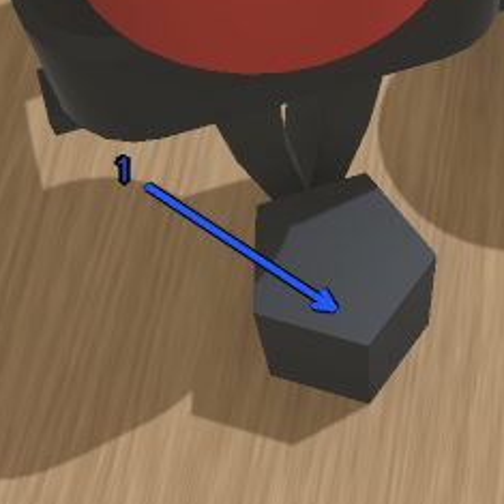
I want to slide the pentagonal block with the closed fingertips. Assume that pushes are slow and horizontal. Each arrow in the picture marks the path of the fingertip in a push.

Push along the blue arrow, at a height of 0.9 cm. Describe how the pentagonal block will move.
It slides along with almost no turn.
